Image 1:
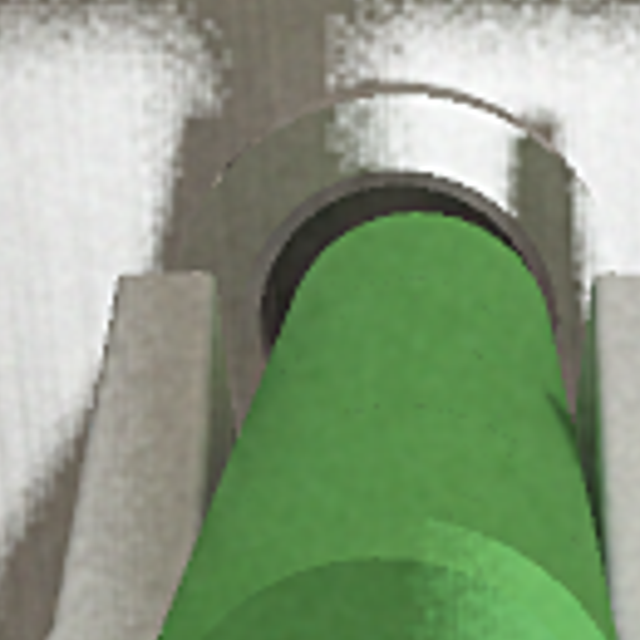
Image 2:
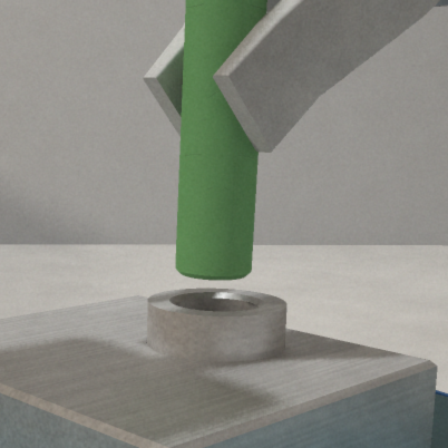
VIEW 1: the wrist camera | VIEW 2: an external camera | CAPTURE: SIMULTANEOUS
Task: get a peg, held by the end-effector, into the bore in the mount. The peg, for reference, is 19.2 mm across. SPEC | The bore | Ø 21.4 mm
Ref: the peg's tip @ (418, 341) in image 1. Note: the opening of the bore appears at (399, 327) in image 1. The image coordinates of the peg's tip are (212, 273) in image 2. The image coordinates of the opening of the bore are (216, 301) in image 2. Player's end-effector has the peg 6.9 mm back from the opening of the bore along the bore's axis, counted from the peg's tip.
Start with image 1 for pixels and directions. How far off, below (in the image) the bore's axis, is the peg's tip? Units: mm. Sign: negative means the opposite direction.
-0.3
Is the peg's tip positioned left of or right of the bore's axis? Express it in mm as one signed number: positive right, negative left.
1.4
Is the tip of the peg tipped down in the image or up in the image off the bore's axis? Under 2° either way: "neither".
neither
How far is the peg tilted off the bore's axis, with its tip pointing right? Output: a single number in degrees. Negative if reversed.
1
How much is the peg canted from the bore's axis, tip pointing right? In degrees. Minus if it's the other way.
1
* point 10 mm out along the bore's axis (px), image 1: (398, 353)
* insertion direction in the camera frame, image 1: [0.00, -0.25, 0.97]
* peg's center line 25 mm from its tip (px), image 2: (217, 174)
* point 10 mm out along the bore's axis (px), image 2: (218, 262)
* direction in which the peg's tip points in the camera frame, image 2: [-0.03, 0.98, 0.22]
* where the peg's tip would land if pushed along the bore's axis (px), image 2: (212, 300)
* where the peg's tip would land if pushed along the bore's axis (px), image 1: (418, 324)
